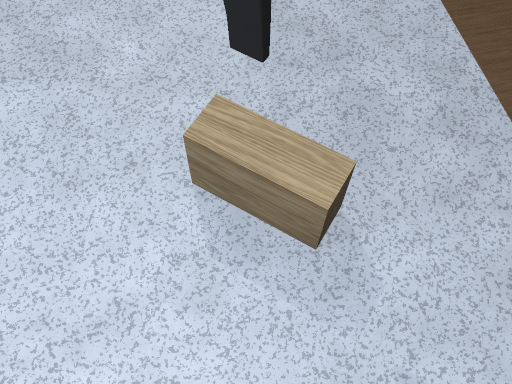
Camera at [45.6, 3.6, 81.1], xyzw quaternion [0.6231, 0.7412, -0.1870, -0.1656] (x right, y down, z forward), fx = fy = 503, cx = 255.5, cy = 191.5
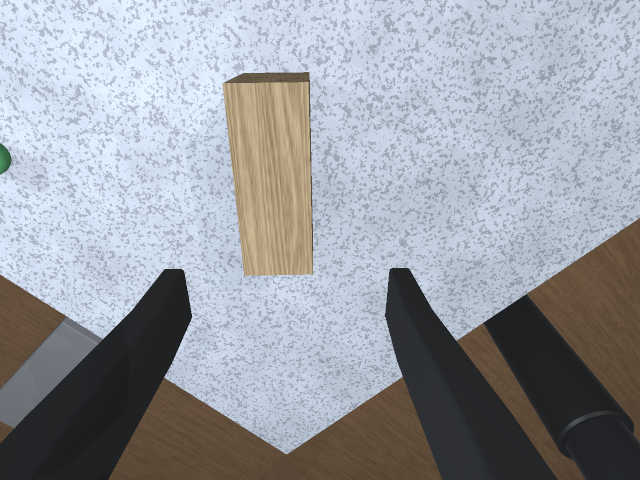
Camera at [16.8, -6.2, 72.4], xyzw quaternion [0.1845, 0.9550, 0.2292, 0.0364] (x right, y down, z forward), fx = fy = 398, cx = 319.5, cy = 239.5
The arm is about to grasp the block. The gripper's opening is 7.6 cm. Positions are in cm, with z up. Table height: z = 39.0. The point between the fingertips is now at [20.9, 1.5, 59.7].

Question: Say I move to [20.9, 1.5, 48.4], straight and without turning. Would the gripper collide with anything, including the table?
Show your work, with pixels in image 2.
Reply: Path of the gripper's tip: [288, 294] to [298, 192]
Height above the table: 20.7 cm to 9.4 cm
Nothing is in the way.
Answer: No.

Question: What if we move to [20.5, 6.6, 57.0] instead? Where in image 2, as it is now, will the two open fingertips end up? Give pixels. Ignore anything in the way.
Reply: [263, 339] and [416, 338]

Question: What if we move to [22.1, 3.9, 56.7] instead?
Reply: [211, 305] and [369, 304]
